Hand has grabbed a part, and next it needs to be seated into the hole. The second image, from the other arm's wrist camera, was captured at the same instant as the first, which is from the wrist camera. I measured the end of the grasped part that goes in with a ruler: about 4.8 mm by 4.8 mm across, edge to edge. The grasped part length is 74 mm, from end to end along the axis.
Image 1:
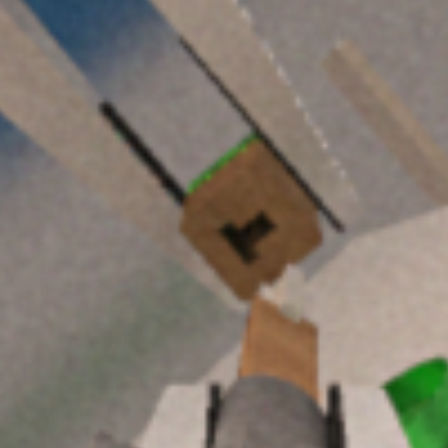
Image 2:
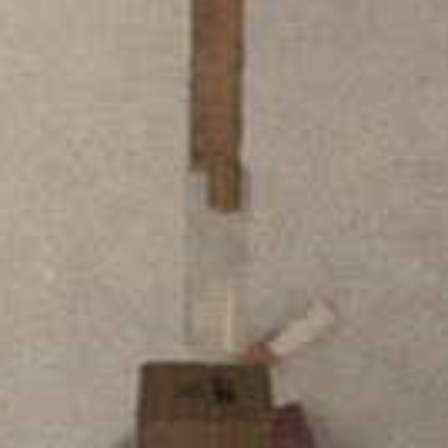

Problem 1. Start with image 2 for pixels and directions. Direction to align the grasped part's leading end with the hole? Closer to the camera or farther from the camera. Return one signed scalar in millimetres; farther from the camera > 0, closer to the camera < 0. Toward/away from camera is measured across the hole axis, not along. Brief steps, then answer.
Image 2: tip at (211, 346), hole at (205, 390)
Image 1: tip at (286, 286), hole at (251, 233)
Let g be the gap along the axis, d the offset away from image 2's camera, and s the offset to the right in image 2
s ≈ 0.5 mm
In image 2 it looks 4.1 mm out along the axis: 0.9 g + 0.44 d = 4.1
In image 1 it looks 4.0 mm across the axis (right is positive): 0.64 d - 0.77 s = 4.0
Solving: g = 1.2 mm, d = 6.9 mm
=> -6.9

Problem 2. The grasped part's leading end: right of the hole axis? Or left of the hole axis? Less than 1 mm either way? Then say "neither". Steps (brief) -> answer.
Tip at (211, 346), hole at (205, 390)
Gap along the axis ≈ 1.2 mm
Pushed straight in, it lands at (211, 358)
Its miss has a component of 5.4 px right
Scale that way ≈ 11.02 px/mm
Offset = 5.4 / 11.02 = 0.5 mm
=> neither

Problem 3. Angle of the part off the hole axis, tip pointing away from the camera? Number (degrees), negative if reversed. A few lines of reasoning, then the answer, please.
If it were straight, the part would be seen about 66° from end-on
It's seen about 63° from end-on
Its tail end leans 66 - 63 = 3° closer to the camera, so its tip points farther from the camera
=> 3

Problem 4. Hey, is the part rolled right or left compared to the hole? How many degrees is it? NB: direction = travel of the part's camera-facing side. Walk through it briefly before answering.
Across its tip, its midline runs from (187, 350) to (234, 342)
Matched to the hole, that would run from (186, 346) to (237, 346)
So it's rolled about 23° right
=> 23° right
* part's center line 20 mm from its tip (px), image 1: (282, 334)
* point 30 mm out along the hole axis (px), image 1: (249, 311)
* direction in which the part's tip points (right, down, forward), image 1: [0.06, -0.25, 0.97]
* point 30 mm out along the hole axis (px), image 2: (208, 46)
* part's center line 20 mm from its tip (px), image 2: (214, 139)
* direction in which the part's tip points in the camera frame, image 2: [0.00, 0.84, 0.54]
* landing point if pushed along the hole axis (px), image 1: (285, 283)

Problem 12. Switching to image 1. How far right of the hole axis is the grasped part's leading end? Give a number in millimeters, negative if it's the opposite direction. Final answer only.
3.9
